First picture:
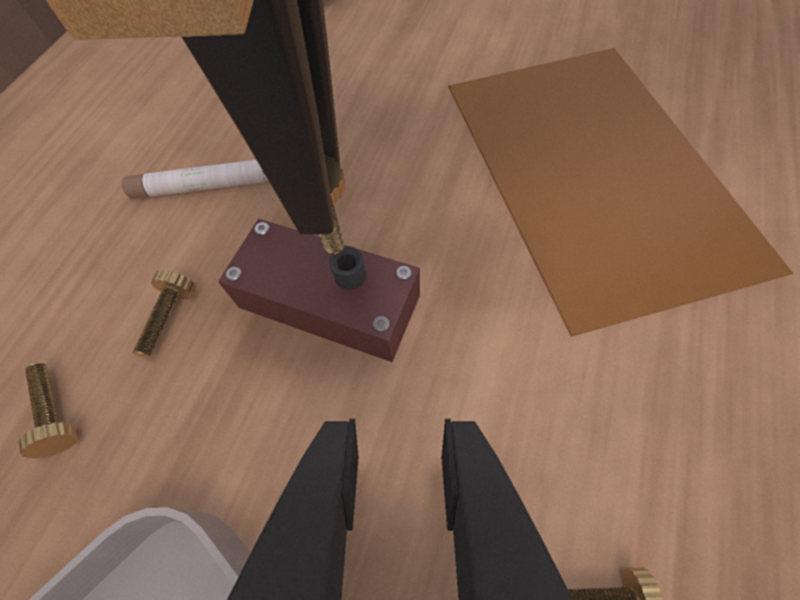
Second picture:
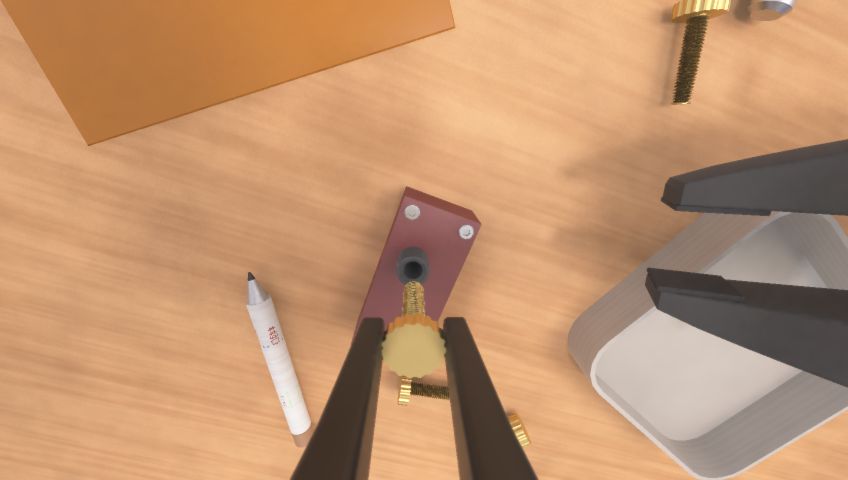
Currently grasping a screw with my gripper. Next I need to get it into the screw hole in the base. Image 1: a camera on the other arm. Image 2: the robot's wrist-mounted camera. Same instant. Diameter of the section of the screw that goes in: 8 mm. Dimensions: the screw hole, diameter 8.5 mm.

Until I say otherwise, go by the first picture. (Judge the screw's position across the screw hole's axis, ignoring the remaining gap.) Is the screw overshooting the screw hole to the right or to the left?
left
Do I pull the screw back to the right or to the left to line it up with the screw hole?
right
